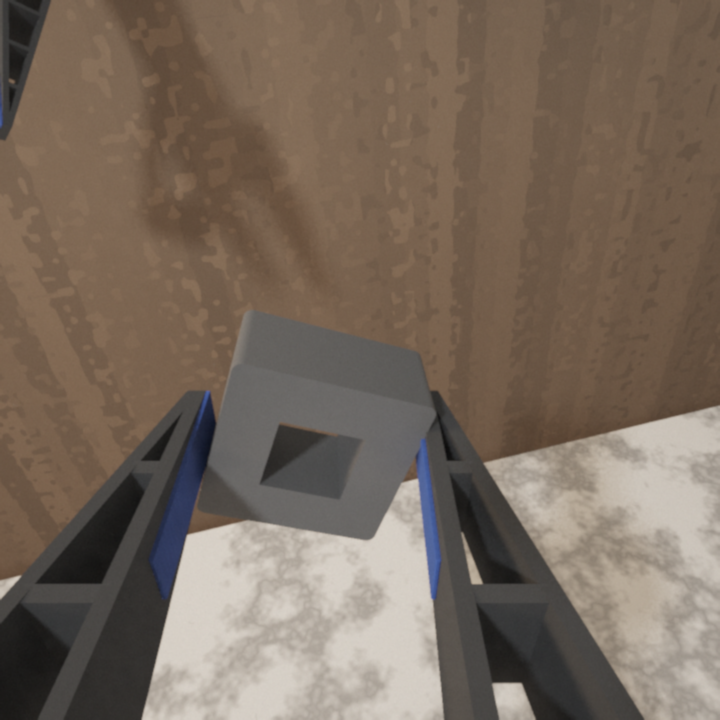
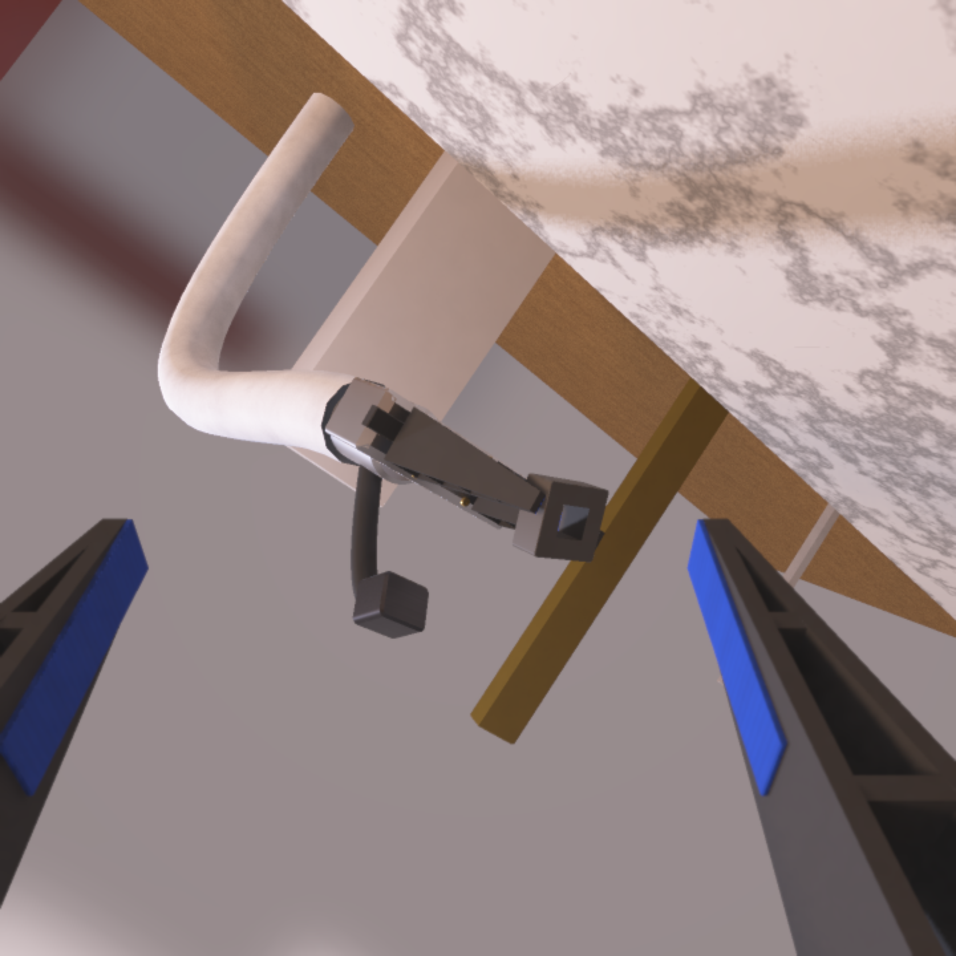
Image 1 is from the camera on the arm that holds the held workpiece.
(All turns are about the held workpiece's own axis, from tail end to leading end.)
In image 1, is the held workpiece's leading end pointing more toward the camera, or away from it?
away
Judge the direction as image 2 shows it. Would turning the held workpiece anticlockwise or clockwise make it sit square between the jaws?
clockwise
